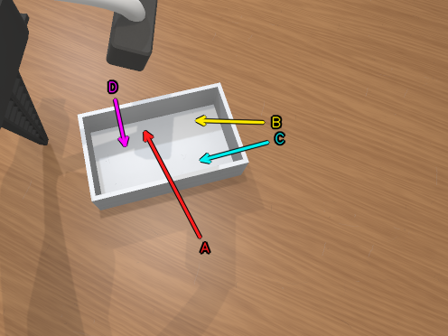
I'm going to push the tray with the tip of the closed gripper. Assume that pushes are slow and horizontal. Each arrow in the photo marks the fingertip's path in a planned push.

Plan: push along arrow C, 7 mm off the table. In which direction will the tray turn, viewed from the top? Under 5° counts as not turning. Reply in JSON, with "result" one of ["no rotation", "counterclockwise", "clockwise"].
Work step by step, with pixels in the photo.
The push goes from [267, 142] to [201, 160].
In the photo, it goes mostly left.
The center of mass is at [161, 147].
The push's line passes below the center of mass.
Pushing left, below the center of mass, turns it clockwise.
Answer: {"result": "clockwise"}
